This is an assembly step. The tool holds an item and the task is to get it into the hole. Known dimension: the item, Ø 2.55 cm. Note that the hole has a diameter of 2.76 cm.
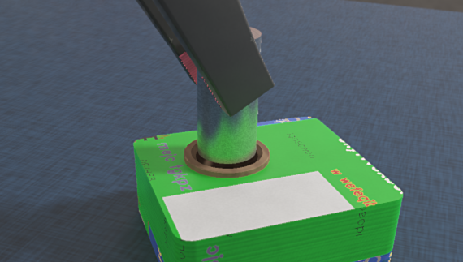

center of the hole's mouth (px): [227, 151]
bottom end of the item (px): [226, 149]
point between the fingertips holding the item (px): [229, 81]
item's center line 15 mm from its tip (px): [227, 118]
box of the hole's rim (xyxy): [195, 137, 258, 166]
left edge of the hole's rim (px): [195, 151]
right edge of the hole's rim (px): [258, 151]
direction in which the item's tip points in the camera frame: [-0.05, 0.87, 0.49]
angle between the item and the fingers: 29.8°
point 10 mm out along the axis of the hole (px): [227, 130]
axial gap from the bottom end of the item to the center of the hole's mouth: 1 mm
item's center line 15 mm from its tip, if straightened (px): [227, 118]
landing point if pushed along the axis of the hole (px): [226, 152]
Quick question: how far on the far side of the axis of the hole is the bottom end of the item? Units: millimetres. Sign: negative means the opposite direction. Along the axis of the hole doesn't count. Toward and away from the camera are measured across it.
-1
